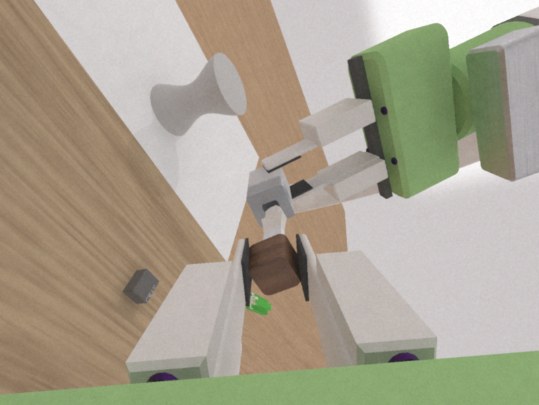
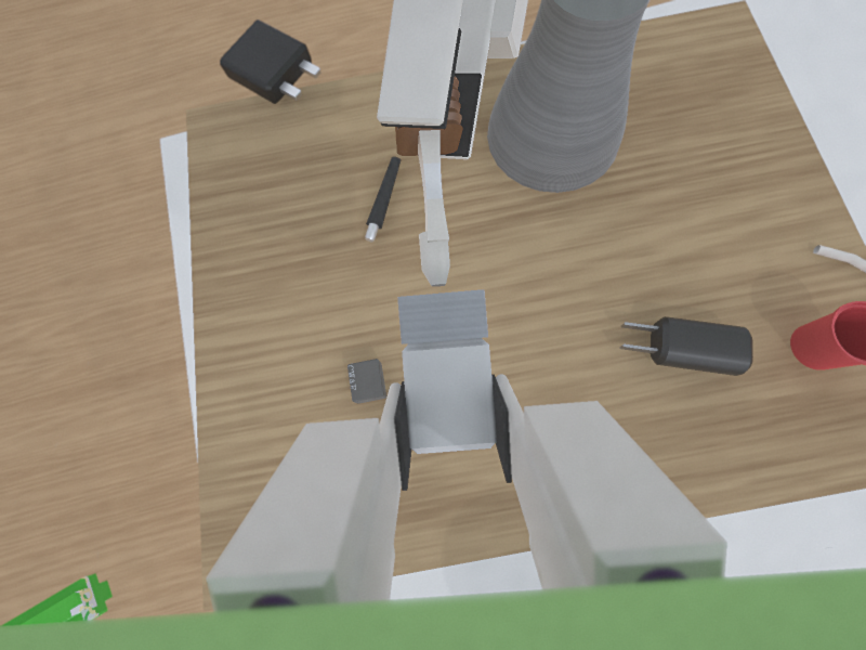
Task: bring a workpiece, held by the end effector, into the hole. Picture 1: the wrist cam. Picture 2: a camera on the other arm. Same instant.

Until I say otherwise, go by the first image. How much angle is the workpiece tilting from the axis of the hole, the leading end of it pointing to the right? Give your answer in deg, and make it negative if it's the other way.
1

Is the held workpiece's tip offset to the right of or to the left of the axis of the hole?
Right

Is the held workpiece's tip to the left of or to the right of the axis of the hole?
Right
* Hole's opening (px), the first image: (270, 207)
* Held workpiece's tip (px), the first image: (273, 208)
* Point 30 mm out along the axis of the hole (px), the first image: (272, 238)
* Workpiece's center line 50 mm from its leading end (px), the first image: (274, 272)
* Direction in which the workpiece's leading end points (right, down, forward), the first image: [0.01, -0.48, 0.88]
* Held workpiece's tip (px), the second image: (440, 285)
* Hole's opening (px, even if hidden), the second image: (441, 296)
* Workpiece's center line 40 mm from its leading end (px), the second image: (428, 137)
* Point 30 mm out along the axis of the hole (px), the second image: (432, 186)
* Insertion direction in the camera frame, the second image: [0.08, 1.00, -0.01]
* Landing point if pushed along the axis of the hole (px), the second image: (441, 295)
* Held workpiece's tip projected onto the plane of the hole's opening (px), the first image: (273, 205)
